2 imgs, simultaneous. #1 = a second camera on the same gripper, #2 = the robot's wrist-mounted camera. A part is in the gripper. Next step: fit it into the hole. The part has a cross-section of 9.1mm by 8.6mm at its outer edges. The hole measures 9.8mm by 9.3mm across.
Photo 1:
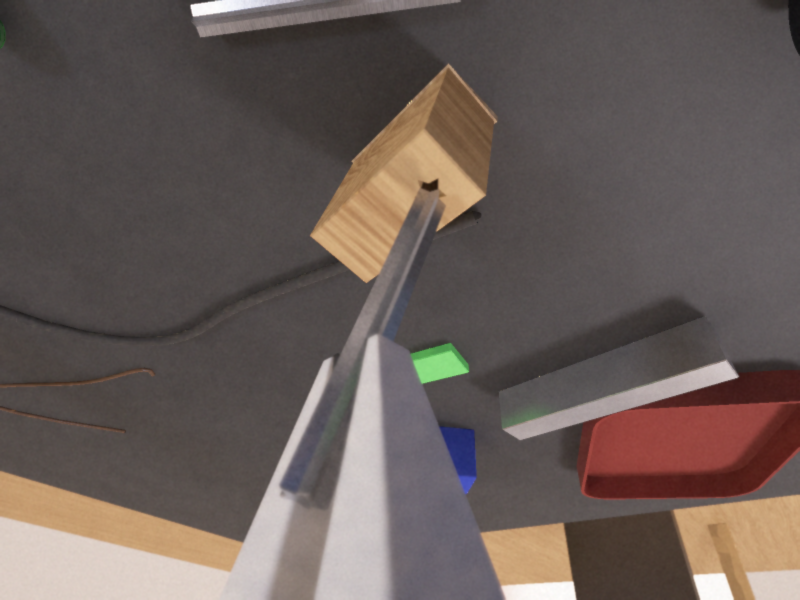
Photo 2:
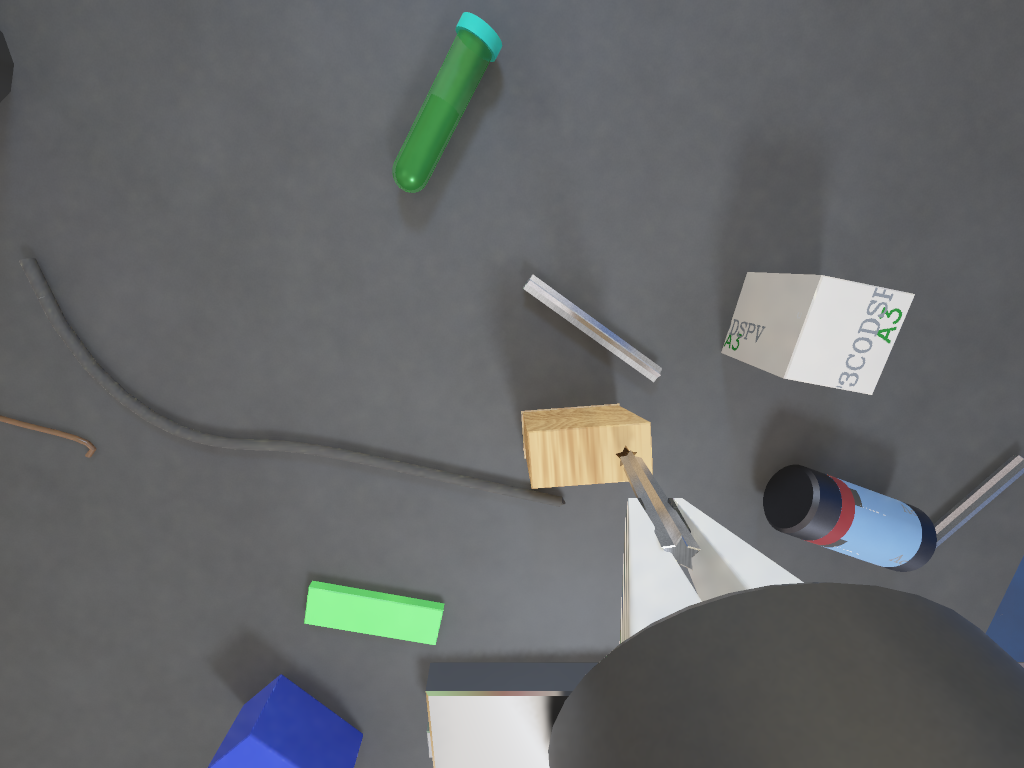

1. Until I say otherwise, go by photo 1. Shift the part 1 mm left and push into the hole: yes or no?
No. Tilt the part's rear end 5 degrees right and 6 degrees closer to the camera, pivoting on its tip. Turn it 4 degrees counterclockwise, as seen from its rear end. Then make that move, and guide it straight in.
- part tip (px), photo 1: (430, 199)
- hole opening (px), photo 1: (429, 192)
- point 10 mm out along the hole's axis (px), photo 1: (424, 209)
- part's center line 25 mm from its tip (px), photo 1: (406, 256)
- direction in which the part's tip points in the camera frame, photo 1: [0.29, -0.71, 0.64]
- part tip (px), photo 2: (630, 460)
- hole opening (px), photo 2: (626, 456)
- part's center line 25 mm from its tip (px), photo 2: (639, 477)
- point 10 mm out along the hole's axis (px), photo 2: (632, 462)
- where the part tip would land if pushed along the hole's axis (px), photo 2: (627, 458)
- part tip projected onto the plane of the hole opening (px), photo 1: (432, 192)

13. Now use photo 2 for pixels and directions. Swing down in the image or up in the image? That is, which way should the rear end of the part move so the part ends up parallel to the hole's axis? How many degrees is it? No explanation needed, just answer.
0 degrees
